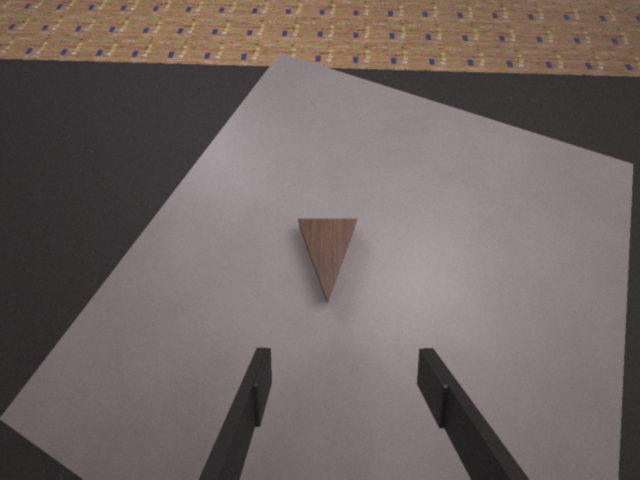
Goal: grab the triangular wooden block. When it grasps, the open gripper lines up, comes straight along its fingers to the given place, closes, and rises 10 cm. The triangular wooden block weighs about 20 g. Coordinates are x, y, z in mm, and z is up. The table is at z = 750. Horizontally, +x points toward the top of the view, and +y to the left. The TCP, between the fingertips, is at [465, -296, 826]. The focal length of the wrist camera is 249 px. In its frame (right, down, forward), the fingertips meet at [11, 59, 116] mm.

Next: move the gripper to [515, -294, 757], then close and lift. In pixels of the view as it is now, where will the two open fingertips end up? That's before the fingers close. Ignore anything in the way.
[289, 284] and [374, 285]

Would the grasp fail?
No.
